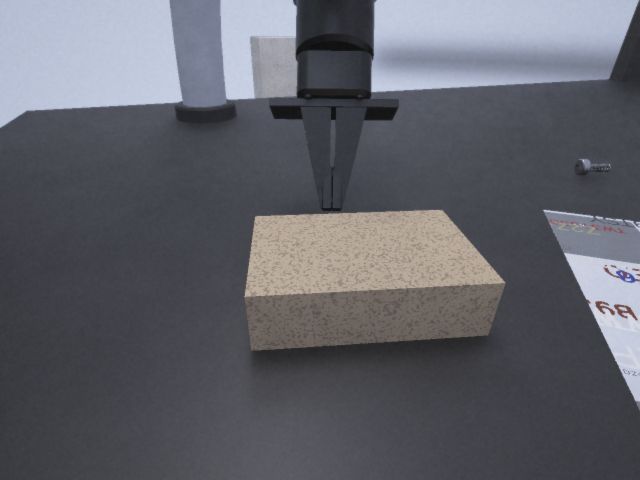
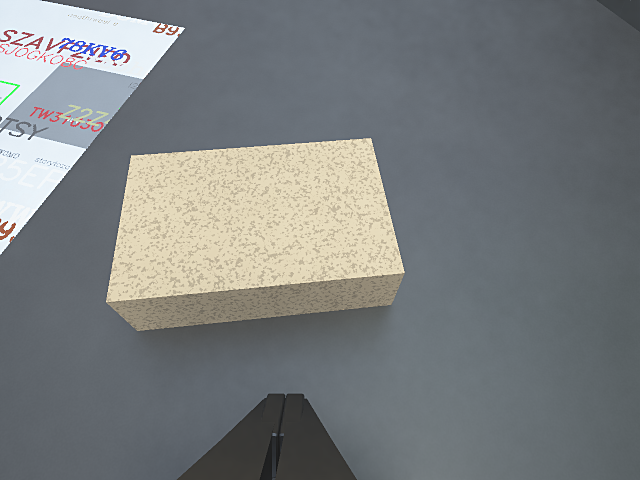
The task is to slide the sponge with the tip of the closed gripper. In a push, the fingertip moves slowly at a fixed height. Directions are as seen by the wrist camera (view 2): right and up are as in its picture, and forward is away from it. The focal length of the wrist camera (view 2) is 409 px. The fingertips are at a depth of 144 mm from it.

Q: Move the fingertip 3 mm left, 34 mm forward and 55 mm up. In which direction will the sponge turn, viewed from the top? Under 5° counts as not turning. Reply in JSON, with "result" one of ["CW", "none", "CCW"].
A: {"result": "CCW"}
